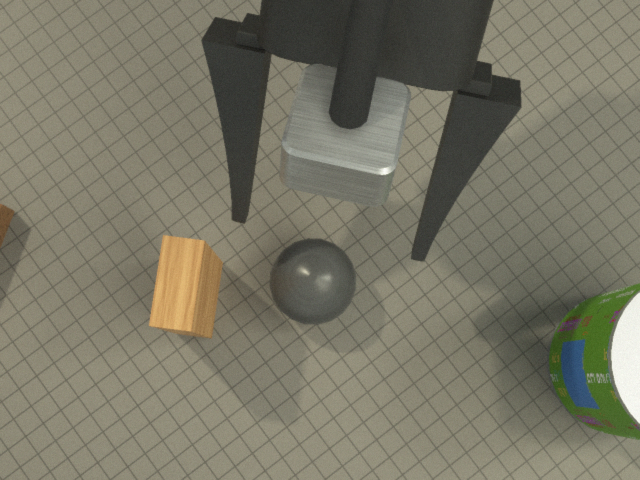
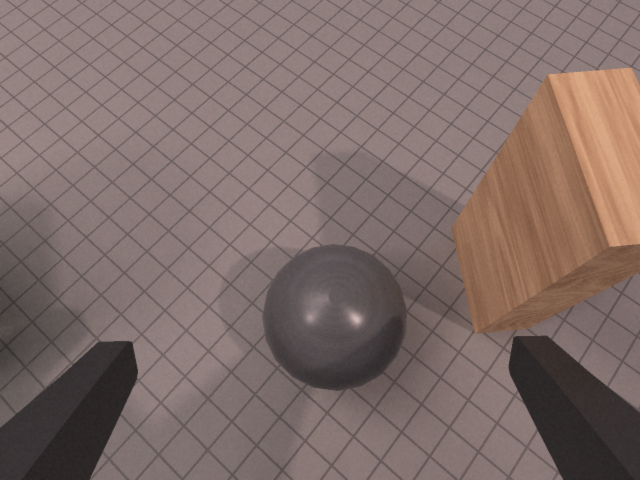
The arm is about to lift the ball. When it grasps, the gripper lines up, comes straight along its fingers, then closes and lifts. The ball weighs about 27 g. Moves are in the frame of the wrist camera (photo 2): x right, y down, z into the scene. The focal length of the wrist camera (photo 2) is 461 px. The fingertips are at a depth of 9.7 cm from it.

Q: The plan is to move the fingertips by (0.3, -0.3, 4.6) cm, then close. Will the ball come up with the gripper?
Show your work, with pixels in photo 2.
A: Open fingertips: (204, 308) and (459, 304)
Their height above the table: 2.3 cm
Way in: clear.
The fingers overlap it by 2.3 cm from their tips.
Width at the pads: 4.3 cm
Once gripped, the pads press on it head-on.
Weight: about 27 g
Center of mass: (334, 315)
The pads can hold that.
Answer: Yes.

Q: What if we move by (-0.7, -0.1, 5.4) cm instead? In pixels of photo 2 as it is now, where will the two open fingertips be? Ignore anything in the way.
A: (179, 312) and (421, 308)

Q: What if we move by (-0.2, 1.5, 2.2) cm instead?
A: (160, 395) and (467, 391)

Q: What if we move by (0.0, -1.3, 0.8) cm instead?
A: (149, 291) and (496, 287)

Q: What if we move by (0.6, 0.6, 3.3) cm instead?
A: (202, 349) and (483, 346)
